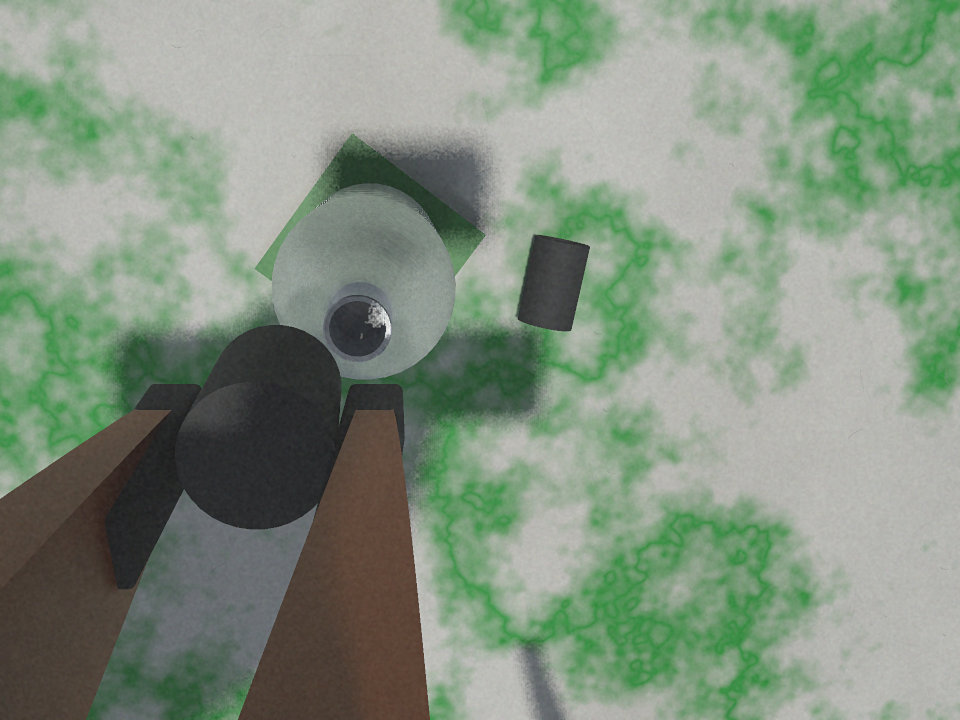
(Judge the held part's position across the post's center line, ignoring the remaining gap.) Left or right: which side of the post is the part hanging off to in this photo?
left
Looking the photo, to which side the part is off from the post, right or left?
Left
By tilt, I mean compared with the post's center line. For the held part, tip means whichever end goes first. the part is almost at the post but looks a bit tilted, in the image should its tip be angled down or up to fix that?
its tip should be angled down.
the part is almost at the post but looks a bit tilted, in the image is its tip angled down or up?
its tip is angled up.
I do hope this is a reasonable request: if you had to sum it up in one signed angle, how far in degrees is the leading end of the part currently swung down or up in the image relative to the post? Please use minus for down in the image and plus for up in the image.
+3°
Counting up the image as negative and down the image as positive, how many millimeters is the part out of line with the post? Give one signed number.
+0.7 mm
